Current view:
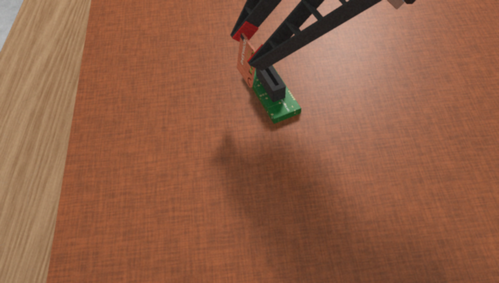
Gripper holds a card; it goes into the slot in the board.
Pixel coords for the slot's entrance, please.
(270, 74)

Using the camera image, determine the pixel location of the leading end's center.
(244, 77)

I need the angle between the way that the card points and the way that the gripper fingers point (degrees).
36

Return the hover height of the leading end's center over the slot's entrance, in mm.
12.1

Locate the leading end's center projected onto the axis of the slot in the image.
(270, 63)

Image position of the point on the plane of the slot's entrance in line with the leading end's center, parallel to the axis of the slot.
(245, 88)

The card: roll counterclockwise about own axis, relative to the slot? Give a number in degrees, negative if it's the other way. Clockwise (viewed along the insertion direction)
+1

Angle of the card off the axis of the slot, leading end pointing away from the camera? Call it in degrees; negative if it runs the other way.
-8

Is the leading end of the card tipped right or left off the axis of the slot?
Left

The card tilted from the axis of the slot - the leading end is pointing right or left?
Left

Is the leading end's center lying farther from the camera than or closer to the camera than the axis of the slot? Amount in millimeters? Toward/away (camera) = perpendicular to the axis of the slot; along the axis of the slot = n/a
13.1 mm closer

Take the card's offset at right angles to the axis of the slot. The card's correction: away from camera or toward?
Away from the camera.
